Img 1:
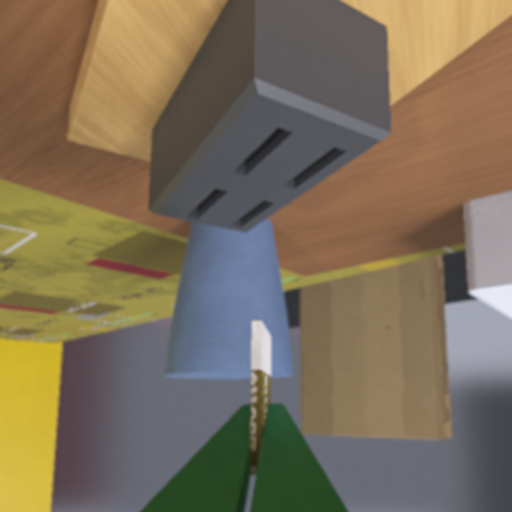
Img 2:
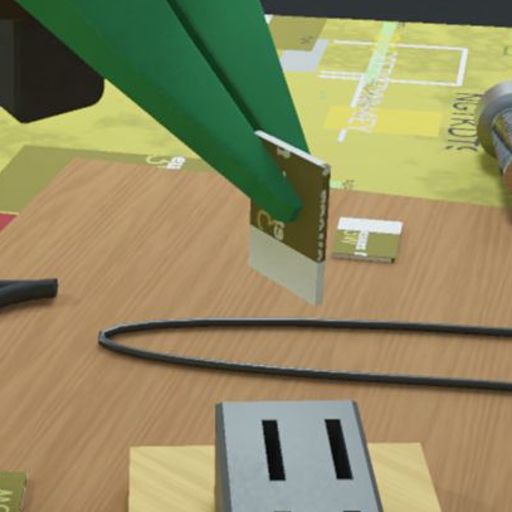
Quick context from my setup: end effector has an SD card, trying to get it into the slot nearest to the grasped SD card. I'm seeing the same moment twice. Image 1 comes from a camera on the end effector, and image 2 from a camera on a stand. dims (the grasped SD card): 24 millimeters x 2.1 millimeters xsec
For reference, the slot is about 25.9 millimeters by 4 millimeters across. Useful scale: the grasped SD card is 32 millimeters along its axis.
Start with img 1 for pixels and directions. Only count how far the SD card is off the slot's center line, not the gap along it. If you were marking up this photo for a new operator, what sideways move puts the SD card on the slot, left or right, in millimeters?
Left, 0.8 mm
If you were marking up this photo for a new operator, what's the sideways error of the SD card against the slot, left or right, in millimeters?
Right, 0.8 mm
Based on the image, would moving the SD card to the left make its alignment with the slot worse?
No
